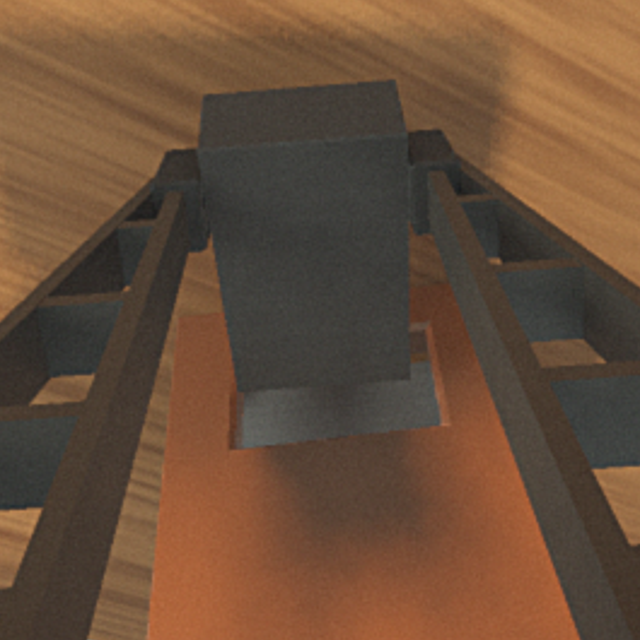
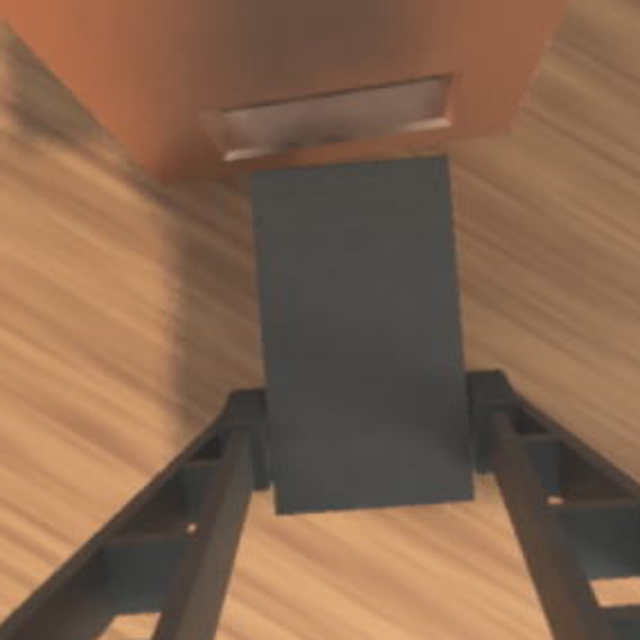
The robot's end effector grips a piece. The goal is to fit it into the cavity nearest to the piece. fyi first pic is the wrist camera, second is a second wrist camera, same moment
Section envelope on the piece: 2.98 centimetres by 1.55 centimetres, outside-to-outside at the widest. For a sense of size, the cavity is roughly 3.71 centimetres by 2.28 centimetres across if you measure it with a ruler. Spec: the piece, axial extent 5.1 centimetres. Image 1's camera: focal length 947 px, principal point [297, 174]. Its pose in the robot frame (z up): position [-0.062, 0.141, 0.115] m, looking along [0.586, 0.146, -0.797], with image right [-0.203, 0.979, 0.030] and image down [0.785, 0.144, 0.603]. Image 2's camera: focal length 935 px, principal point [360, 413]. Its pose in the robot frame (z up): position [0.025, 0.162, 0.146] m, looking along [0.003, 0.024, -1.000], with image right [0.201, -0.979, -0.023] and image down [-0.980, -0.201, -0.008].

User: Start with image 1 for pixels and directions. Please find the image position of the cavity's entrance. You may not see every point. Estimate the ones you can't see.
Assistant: [334, 382]

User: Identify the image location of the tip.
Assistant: [321, 354]

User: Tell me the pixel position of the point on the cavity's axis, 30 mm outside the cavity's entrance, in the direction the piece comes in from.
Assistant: [312, 265]

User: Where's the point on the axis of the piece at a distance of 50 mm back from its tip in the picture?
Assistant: [301, 121]

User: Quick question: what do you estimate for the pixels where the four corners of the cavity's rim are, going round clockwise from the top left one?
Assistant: [237, 349], [425, 325], [443, 420], [234, 445]

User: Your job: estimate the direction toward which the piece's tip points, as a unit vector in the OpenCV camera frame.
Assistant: [0.08, 0.81, 0.59]

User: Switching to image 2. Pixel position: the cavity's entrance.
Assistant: [333, 119]

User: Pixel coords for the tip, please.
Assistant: [349, 175]

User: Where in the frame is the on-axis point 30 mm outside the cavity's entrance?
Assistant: [361, 307]

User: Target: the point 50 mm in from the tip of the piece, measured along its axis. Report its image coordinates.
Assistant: [374, 494]

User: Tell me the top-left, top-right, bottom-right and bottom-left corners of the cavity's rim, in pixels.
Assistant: [204, 114], [456, 74], [445, 124], [229, 158]

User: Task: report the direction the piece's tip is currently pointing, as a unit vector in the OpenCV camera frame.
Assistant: [-0.08, -1.00, -0.01]

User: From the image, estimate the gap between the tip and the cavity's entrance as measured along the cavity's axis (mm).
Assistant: 9.3 mm

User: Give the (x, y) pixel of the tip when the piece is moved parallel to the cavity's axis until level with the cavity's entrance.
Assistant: [341, 116]

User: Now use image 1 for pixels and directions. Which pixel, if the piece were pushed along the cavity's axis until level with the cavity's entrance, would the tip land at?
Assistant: [328, 388]

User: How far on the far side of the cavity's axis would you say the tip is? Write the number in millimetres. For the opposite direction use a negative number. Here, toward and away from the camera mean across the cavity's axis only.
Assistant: -0.9

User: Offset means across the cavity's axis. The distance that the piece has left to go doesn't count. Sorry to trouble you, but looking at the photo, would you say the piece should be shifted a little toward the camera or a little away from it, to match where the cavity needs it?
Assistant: away

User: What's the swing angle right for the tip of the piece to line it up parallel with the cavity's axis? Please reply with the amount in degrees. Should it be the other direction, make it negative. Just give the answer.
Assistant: 4

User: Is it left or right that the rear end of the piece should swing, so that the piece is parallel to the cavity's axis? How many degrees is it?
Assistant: left, 4°

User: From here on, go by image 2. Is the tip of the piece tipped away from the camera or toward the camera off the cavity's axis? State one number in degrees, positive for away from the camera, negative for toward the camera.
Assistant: -1

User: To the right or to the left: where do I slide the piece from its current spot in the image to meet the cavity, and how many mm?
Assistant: To the left, 1.2 mm
